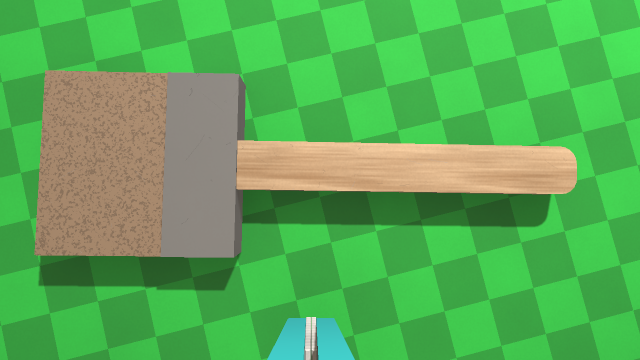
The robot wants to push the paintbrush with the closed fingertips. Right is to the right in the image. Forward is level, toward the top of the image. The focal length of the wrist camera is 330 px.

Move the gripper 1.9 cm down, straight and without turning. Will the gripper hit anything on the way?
Yes

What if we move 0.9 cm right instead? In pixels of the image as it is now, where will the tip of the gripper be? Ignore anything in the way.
(335, 331)
